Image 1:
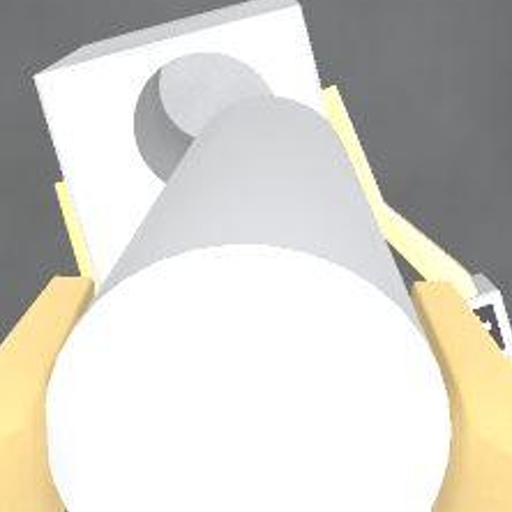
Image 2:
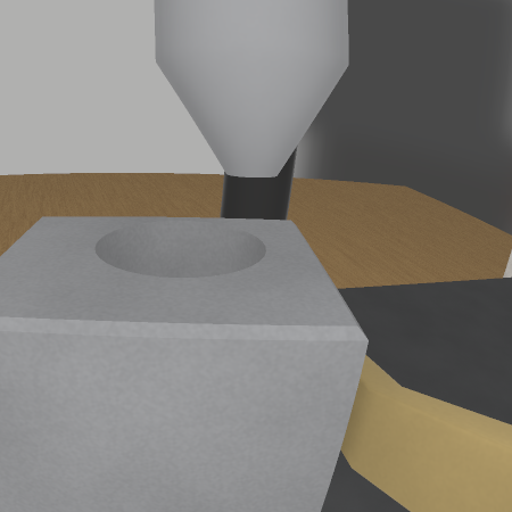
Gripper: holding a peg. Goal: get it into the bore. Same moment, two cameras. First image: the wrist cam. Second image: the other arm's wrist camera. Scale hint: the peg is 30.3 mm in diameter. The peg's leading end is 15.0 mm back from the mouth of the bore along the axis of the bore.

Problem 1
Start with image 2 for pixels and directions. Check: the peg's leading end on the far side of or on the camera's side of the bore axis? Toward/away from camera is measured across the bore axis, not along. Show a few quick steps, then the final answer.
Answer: Tip at (251, 174), bore at (180, 244)
Gap along the axis ≈ 15.0 mm
Pushed straight in, it lands at (247, 261)
Its miss has a component of 14.2 px towards the camera
Scale that way ≈ 1.9 px/mm
Offset = 14.2 / 1.9 = 7.5 mm
=> Camera's side

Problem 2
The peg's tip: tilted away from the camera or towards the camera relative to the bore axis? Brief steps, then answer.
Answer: Tip at (251, 174)
20 mm back along its center line: (251, 51)
If it were straight, that would be at (254, 50)
The difference has a component of 0.8 px away from the camera
At about 0.67 px/mm, that's 0.8 / 0.67 = 1.2 mm
Its rear end leans asin(1.2 / 20) = 3° that way, so its tip points towards the camera
=> Towards
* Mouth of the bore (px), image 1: (206, 125)
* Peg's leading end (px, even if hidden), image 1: (269, 162)
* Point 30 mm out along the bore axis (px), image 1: (199, 154)
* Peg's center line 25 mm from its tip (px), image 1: (267, 185)
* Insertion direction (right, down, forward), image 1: [0.03, -0.25, 0.97]
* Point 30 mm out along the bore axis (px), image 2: (180, 80)
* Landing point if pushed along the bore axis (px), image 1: (268, 146)

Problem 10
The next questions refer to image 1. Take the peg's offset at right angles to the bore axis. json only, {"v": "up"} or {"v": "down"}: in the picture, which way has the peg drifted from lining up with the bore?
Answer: {"v": "down"}
